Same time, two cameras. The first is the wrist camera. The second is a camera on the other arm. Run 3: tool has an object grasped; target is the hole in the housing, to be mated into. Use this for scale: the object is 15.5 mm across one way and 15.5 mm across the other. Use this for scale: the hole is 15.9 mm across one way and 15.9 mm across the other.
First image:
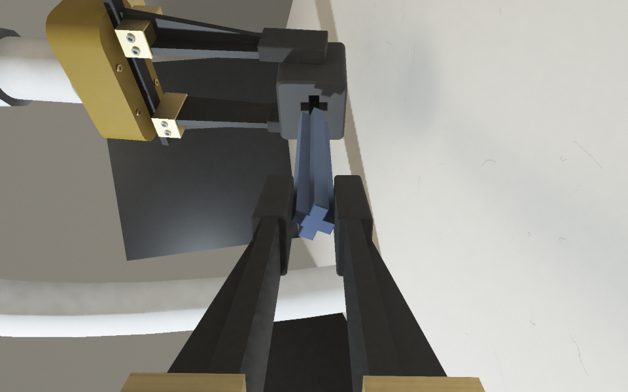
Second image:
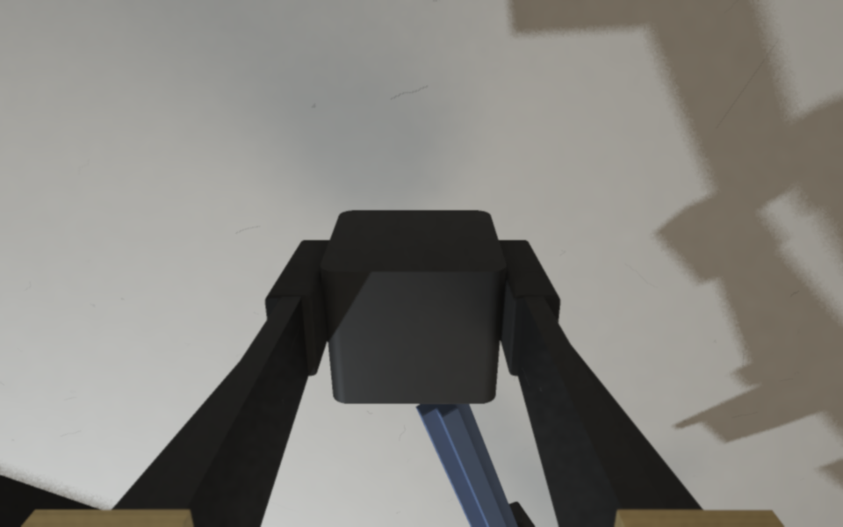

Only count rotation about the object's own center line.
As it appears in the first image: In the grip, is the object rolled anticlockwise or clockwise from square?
clockwise
